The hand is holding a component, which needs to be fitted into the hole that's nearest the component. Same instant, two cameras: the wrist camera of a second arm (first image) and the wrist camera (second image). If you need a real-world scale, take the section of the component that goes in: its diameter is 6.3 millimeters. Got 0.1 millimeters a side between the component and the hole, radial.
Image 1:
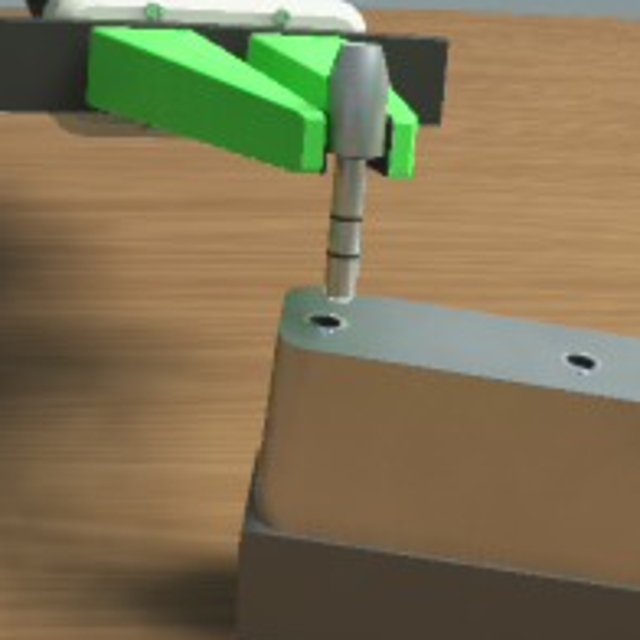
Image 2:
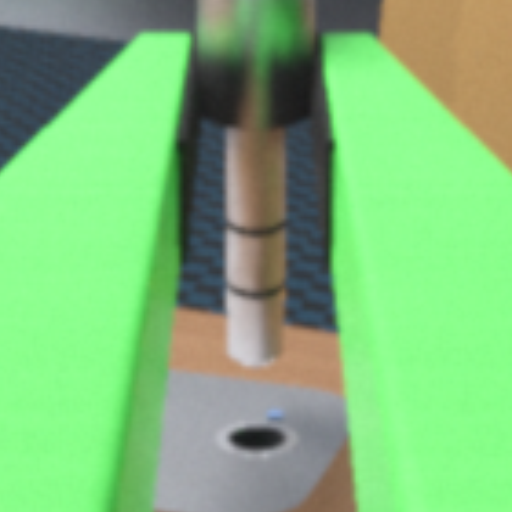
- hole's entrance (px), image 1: (325, 321)
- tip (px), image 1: (338, 299)
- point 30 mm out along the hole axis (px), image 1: (346, 183)
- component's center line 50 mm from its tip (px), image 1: (360, 51)
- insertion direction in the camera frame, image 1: [-0.10, 0.87, 0.49]
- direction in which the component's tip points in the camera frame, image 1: [-0.06, 0.93, 0.36]
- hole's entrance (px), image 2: (257, 438)
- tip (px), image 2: (255, 356)
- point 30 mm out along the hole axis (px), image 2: (255, 175)
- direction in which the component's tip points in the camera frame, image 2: [0.00, 0.94, 0.33]
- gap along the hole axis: 7.4 mm
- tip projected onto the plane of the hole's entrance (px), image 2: (256, 417)
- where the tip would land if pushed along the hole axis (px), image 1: (333, 332)

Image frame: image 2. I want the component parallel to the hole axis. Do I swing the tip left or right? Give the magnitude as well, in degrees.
right, 0.4 deg

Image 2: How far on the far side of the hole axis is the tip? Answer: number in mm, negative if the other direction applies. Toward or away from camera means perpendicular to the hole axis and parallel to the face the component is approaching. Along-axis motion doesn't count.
5.5

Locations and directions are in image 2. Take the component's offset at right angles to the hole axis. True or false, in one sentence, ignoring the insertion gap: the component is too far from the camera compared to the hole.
True, it is too far from the camera.

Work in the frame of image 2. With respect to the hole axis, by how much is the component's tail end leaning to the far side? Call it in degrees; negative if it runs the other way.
-8.4

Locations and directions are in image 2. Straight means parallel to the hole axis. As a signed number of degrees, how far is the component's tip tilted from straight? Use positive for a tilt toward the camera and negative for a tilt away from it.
-8.4°

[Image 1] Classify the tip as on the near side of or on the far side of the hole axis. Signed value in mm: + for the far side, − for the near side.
-5.2

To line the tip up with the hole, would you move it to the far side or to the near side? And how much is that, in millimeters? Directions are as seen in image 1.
far side, 5.2 mm
